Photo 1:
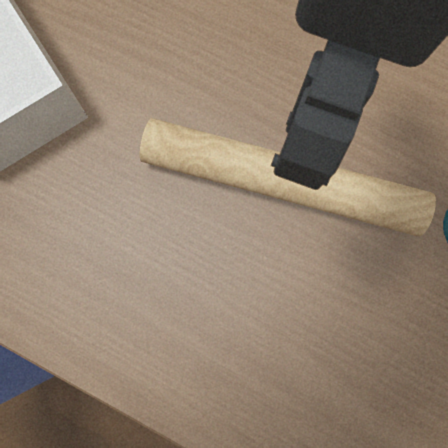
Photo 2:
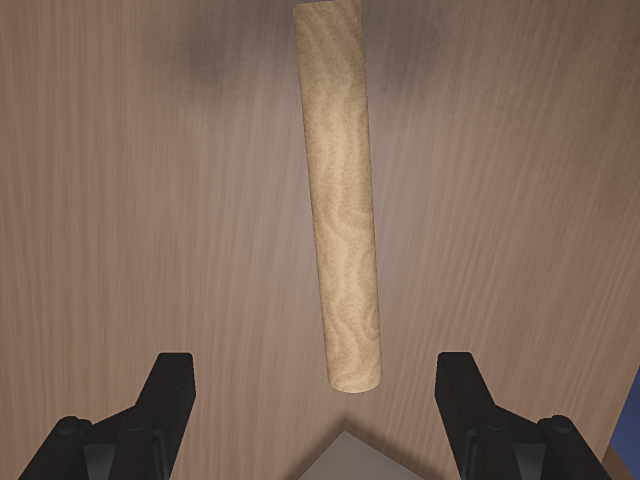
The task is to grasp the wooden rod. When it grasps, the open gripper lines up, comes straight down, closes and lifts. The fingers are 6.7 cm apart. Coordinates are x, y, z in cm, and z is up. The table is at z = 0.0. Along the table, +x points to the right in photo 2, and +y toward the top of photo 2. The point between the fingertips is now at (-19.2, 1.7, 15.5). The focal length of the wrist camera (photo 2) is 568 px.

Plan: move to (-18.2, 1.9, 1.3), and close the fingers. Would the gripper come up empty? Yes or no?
No

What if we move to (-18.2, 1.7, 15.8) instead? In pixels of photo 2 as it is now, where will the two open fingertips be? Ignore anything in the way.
(230, 381) and (475, 381)

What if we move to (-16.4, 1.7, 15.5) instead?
(294, 374) and (535, 374)

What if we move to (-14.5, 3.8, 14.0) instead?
(363, 281) and (594, 281)

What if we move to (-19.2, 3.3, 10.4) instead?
(219, 253) and (410, 253)

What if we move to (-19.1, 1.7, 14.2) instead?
(207, 350) and (431, 349)

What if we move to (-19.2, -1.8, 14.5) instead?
(209, 450) and (421, 449)
